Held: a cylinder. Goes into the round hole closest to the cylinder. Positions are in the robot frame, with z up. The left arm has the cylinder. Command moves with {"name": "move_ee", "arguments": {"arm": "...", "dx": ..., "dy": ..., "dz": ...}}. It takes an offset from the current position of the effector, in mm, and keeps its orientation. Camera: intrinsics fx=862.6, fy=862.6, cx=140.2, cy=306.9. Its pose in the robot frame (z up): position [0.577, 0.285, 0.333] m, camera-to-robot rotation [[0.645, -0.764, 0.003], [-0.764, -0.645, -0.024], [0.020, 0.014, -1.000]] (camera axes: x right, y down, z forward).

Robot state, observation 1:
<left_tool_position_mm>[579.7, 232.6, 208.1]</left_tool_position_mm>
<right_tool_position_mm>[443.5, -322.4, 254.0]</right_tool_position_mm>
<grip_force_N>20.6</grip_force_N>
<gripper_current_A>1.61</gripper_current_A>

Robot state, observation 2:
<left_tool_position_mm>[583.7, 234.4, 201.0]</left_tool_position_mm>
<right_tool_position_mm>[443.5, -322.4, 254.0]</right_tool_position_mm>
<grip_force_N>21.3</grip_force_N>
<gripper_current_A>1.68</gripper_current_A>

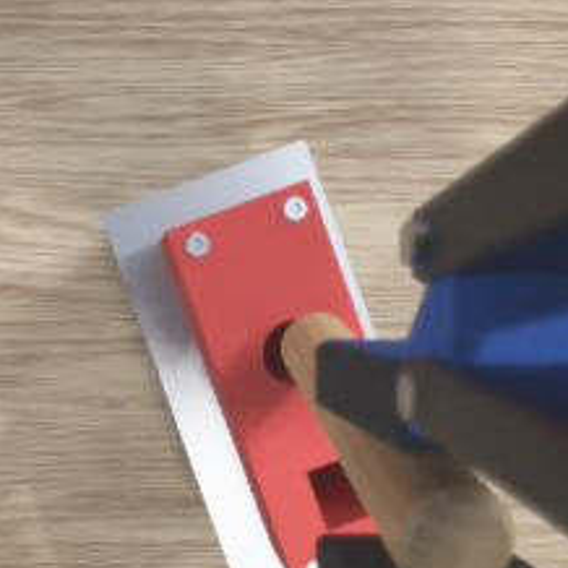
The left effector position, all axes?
[583.7, 234.4, 201.0]
